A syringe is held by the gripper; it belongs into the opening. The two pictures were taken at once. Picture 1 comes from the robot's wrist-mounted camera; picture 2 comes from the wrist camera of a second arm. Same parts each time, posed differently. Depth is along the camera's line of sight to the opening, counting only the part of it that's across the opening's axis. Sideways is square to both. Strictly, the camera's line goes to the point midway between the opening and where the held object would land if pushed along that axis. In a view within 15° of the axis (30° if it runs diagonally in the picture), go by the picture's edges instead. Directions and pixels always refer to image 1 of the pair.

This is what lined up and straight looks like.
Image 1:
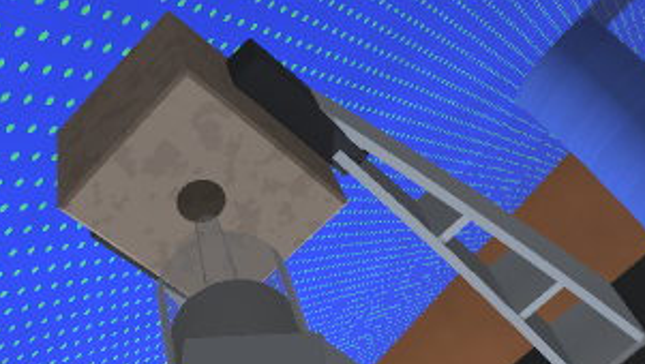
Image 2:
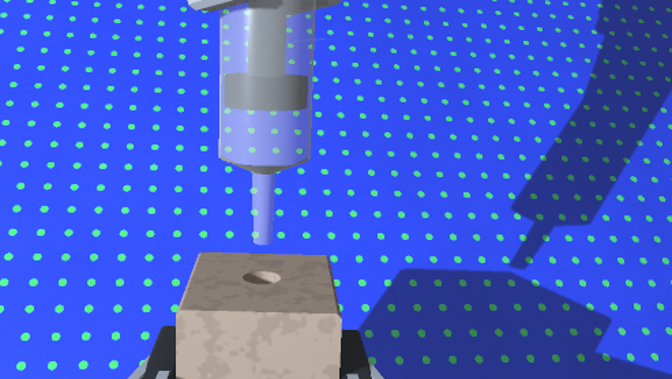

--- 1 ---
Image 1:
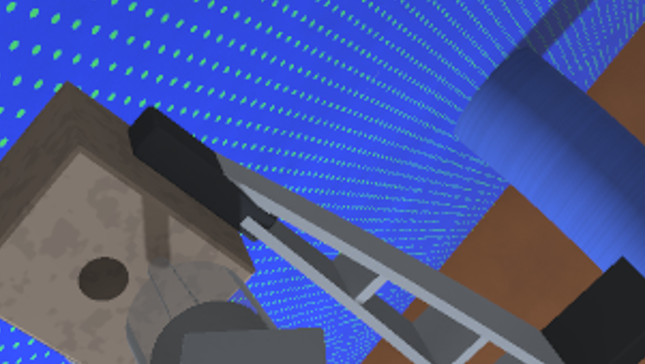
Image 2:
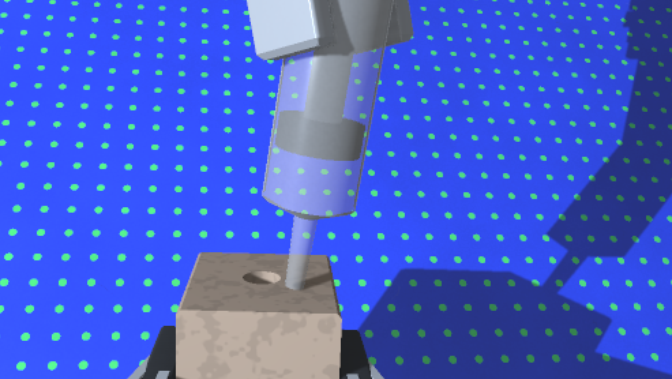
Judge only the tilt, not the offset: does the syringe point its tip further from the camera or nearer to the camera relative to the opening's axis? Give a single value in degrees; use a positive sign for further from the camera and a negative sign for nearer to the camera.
3.3
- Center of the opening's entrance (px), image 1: (103, 279)
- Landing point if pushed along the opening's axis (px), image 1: (158, 267)

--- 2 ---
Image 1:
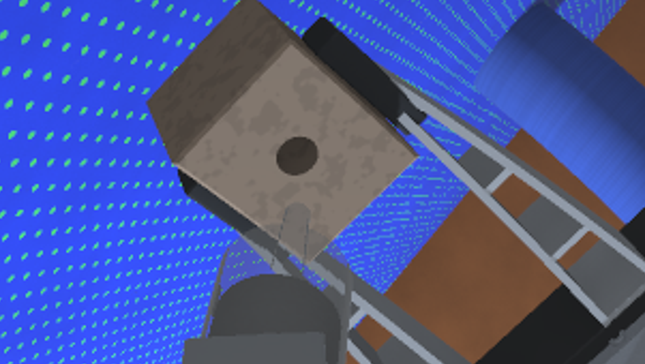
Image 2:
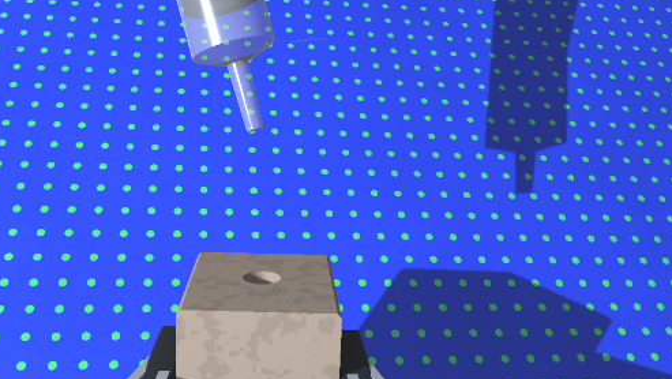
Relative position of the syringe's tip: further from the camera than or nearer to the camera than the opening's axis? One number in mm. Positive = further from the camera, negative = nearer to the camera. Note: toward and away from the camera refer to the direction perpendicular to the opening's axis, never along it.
-8.8
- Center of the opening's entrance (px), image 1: (297, 156)
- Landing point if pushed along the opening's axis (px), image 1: (249, 134)
